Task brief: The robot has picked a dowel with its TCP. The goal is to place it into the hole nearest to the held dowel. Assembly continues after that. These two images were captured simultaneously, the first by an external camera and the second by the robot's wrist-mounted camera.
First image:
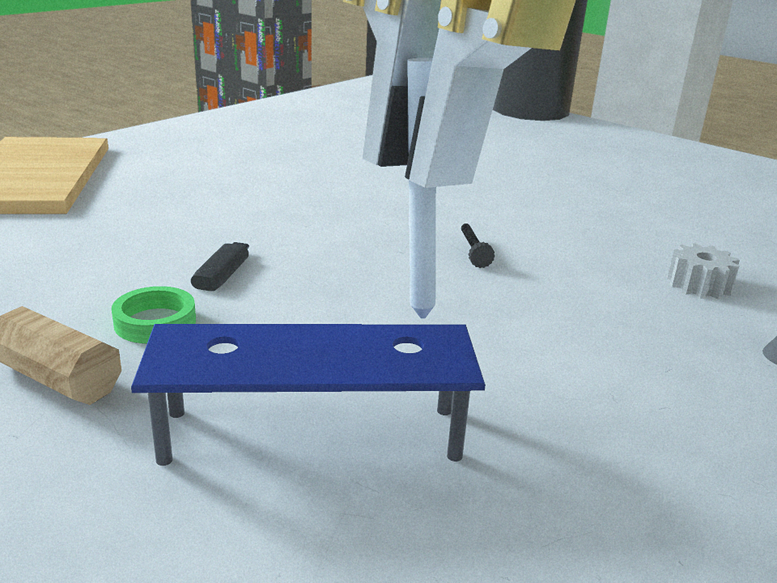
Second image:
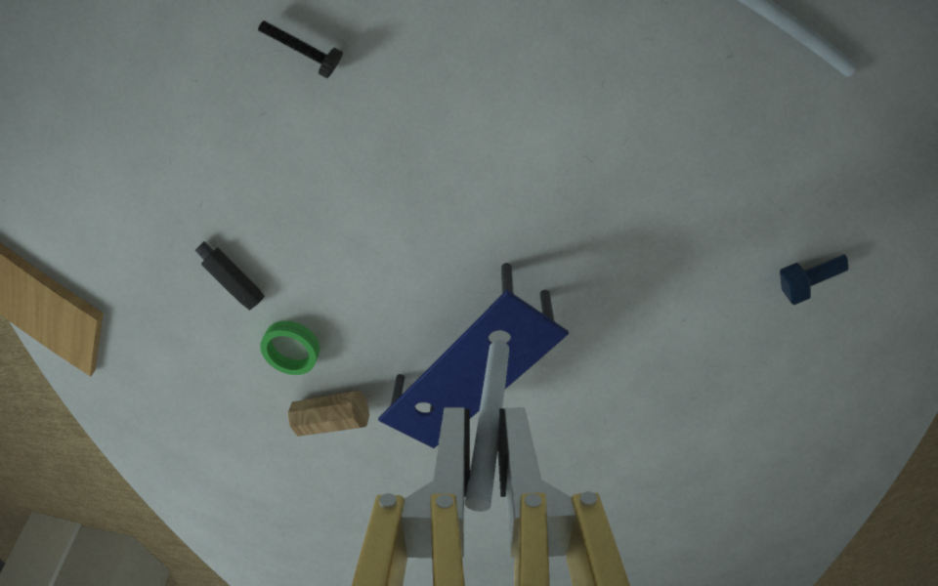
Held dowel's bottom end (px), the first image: [422, 317]
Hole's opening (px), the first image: [408, 344]
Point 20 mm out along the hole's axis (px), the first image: [412, 288]
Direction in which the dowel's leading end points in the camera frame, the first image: [0.02, 0.92, 0.40]
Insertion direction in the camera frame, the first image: [-0.05, 0.88, 0.47]
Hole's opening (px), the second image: [499, 339]
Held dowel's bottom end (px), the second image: [500, 341]
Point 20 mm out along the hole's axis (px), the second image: [500, 371]
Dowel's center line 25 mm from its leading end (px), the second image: [494, 384]
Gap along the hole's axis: 8 mm
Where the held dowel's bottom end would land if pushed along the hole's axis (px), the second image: [500, 329]
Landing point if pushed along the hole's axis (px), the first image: [421, 338]

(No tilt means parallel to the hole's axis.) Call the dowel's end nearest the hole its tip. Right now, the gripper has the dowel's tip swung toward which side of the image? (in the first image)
Right

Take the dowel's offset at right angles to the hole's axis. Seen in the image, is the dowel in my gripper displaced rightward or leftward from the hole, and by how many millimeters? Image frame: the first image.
Rightward, 4 mm

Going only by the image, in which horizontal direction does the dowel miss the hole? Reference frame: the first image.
Rightward

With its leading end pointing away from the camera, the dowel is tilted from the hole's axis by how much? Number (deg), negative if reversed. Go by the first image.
-3.9

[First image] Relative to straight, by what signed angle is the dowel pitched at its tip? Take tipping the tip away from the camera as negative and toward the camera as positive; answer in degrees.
+3.9°

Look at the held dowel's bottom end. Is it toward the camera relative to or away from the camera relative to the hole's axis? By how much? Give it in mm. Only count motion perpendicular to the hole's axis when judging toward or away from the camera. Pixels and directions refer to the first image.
4 mm away

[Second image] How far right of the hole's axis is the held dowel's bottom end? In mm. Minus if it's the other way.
0
